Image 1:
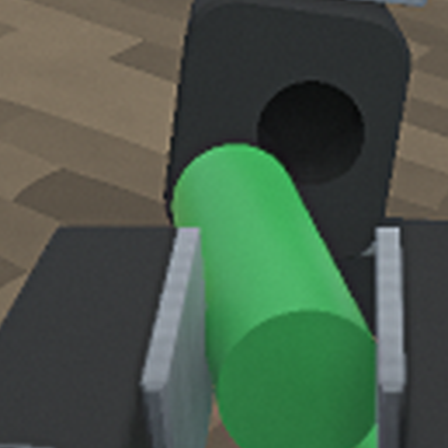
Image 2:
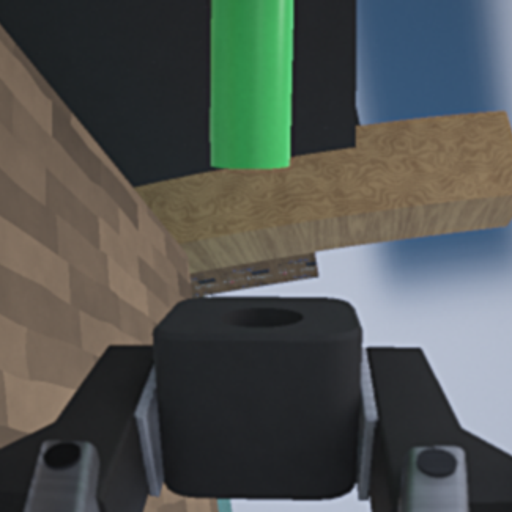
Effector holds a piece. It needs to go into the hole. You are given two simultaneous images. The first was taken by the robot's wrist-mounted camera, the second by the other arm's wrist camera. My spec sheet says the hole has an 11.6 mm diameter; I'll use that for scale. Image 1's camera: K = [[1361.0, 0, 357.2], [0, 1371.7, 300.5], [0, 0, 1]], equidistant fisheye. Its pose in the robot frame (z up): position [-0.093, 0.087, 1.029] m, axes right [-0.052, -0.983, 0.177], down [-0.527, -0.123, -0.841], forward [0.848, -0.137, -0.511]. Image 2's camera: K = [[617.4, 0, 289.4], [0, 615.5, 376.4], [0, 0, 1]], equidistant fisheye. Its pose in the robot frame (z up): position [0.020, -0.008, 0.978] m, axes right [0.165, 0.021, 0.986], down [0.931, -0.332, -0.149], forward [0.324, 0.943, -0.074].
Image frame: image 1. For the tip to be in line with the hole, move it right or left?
right

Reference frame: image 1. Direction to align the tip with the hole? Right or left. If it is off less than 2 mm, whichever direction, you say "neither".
right

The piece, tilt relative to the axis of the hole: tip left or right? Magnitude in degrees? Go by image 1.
left, 7 degrees

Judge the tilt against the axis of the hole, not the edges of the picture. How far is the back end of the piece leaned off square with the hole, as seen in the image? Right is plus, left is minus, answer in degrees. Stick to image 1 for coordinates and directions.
7°

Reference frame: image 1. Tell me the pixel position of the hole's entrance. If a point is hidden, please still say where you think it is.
(310, 133)

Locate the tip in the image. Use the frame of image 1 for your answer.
(233, 204)

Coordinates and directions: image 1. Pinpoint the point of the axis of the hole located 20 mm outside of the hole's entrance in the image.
(320, 191)

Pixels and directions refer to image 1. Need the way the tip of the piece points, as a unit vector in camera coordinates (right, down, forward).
[-0.20, -0.37, 0.91]

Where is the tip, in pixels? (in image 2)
(250, 164)

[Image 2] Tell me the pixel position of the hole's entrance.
(261, 317)

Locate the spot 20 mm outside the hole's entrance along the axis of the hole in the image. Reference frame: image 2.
(260, 171)

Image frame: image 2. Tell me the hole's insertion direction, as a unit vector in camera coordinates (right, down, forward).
[0.00, 0.94, 0.33]

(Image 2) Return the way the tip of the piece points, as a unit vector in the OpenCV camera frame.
[-0.02, 0.90, 0.44]

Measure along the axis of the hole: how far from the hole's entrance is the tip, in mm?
21.0 mm

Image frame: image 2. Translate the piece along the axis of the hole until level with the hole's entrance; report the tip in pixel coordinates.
(251, 304)

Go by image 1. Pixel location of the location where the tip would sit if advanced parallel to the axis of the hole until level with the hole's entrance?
(235, 142)

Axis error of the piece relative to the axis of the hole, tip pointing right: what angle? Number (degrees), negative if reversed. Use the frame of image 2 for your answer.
-1

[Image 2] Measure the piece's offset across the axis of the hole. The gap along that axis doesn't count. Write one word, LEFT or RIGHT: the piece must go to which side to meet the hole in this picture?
RIGHT

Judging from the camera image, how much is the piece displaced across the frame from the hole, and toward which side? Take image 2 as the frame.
1.5 mm toward the left
